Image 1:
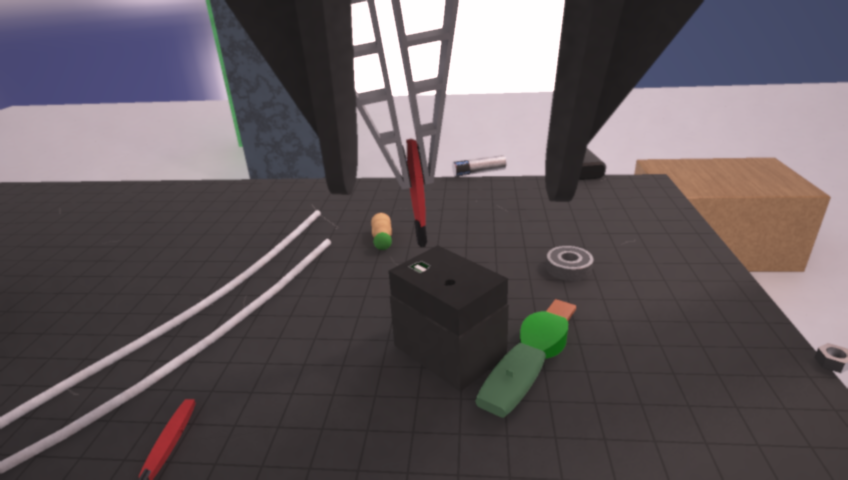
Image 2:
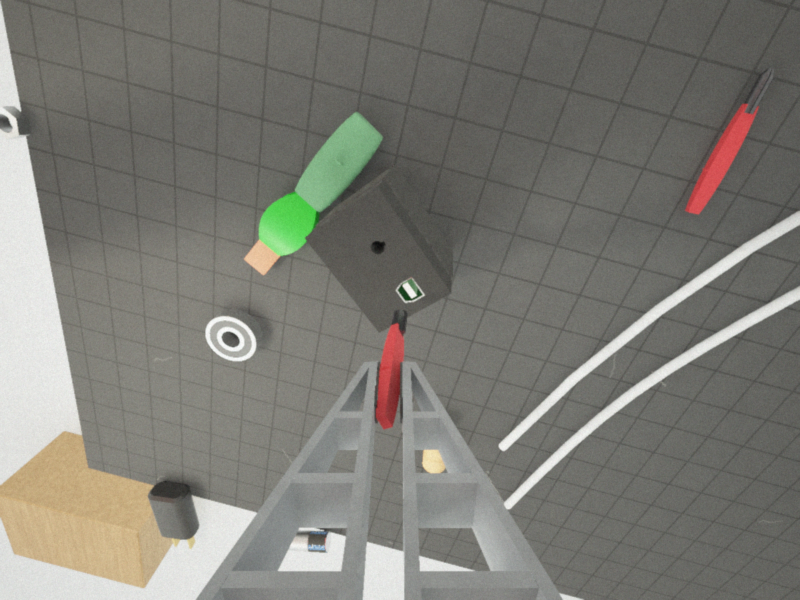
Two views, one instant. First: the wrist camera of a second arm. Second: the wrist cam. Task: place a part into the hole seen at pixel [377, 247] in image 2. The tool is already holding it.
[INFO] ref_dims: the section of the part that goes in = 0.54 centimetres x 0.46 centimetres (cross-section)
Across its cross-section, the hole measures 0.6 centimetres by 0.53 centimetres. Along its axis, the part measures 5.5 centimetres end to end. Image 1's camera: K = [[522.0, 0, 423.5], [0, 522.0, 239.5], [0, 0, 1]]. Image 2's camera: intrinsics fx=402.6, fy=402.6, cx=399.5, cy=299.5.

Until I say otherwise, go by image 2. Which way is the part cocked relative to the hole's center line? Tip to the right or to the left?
left

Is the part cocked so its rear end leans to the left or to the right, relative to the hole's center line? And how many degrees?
3 deg right

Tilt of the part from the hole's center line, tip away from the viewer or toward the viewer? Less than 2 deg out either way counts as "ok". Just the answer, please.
ok

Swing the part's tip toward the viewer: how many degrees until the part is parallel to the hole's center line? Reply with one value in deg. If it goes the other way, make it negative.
-1

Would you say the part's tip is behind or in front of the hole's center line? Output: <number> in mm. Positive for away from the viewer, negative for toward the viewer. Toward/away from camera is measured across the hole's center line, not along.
17.5

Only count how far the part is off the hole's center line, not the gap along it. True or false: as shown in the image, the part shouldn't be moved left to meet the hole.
False

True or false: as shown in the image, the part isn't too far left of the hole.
True
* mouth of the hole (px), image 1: (450, 282)
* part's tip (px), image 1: (423, 246)
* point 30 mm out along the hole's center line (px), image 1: (448, 226)
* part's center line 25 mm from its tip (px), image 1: (418, 200)
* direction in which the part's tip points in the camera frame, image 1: [0.10, 0.89, 0.45]
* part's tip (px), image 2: (399, 311)
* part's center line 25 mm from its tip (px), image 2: (394, 351)
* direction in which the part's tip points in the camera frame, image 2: [0.07, -0.48, 0.87]
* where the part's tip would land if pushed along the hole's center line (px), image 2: (402, 300)
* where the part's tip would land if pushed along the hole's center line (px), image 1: (424, 261)

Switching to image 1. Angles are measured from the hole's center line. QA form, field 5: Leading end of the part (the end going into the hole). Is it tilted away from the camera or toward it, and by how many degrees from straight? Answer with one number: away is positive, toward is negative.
-2°

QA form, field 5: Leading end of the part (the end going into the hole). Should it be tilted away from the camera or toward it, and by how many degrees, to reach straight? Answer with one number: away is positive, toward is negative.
2°
